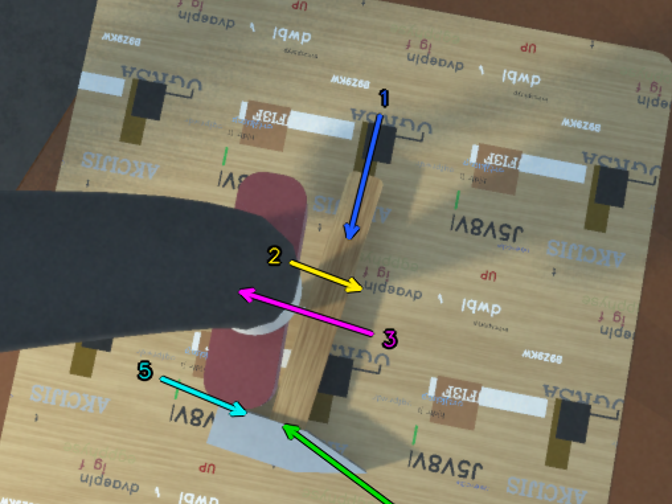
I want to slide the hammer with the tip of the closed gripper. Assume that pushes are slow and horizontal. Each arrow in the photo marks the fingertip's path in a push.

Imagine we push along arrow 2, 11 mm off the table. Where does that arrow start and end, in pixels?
From (291, 262) to (359, 288)

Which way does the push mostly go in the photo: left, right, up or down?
right

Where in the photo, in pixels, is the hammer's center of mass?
(280, 427)

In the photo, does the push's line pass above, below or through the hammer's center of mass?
Above it

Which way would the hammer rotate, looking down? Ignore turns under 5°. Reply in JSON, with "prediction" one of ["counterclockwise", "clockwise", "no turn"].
{"prediction": "clockwise"}
